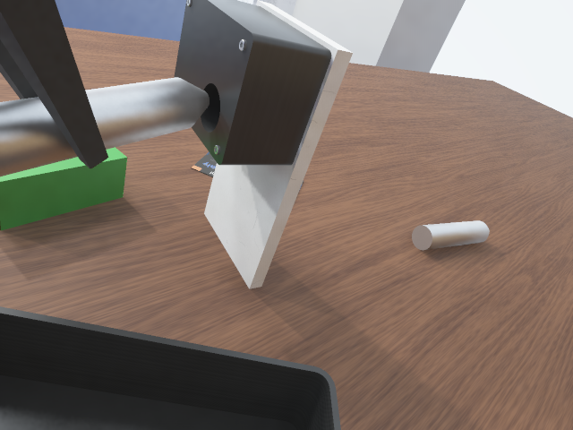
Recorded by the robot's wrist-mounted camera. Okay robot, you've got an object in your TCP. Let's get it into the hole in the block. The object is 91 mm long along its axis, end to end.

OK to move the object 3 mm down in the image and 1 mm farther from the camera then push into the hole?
No. Tilt the object's rear end 13° up in the image and 17° farther from the camera, pivoting on its leading end. Then make that move, and guide it straight in.
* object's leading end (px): (203, 99)
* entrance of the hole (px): (209, 108)
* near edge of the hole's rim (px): (220, 109)
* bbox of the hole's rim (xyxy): [200, 83, 220, 132]
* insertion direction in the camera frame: [0.82, -0.07, 0.57]
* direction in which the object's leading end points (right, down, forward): [0.62, -0.35, 0.70]
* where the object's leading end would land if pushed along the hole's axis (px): (211, 99)
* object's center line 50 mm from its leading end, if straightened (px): (72, 85)
